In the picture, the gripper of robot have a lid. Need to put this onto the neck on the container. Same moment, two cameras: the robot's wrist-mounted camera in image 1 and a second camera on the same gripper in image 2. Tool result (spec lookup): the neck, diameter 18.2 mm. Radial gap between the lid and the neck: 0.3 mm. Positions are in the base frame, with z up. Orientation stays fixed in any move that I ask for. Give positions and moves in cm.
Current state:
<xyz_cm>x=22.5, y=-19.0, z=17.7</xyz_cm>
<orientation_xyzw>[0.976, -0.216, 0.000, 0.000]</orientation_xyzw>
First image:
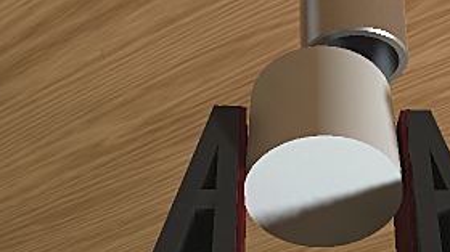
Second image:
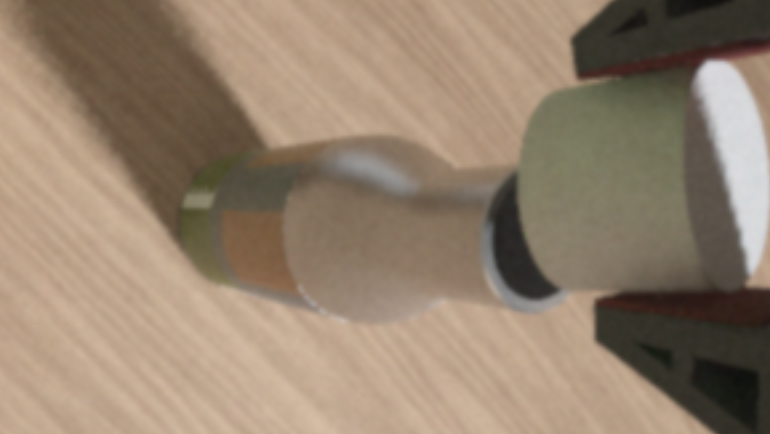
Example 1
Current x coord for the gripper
22.5 cm
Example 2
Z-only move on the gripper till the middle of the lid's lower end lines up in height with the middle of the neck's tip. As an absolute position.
x=22.5, y=-19.0, z=16.9
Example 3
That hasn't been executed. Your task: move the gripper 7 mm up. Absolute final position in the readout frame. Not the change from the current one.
x=22.5, y=-19.0, z=18.4
